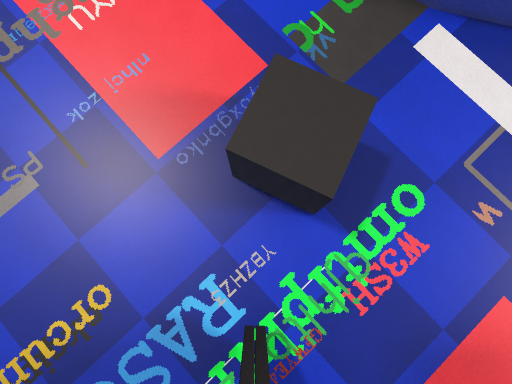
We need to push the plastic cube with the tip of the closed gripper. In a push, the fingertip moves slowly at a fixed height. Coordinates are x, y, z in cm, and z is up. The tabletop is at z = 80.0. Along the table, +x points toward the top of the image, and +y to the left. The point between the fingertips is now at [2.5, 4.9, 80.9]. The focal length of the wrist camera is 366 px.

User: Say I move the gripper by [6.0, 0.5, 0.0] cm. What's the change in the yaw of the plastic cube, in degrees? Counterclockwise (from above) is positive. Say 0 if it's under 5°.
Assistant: -25

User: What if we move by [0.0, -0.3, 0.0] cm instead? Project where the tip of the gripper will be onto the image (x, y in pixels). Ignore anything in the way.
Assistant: [265, 337]
